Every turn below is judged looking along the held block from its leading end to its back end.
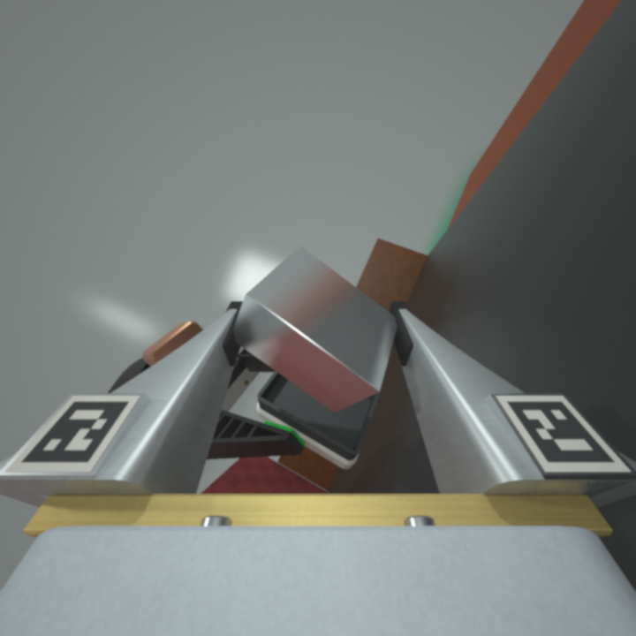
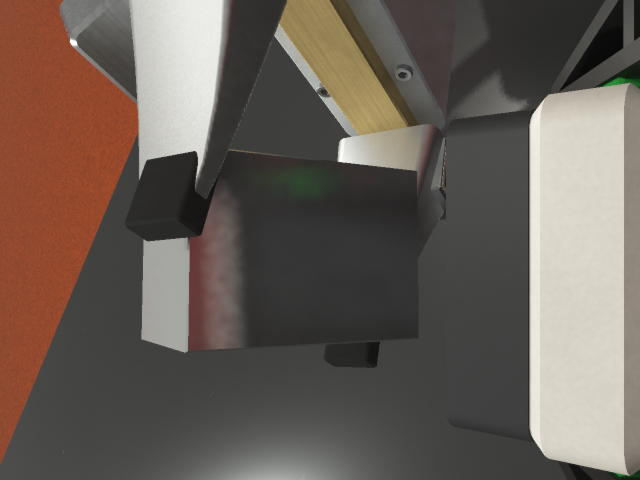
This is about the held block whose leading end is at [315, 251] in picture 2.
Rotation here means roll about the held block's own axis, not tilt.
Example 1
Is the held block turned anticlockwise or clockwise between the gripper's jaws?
Anticlockwise

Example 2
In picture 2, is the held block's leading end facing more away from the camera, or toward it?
Toward
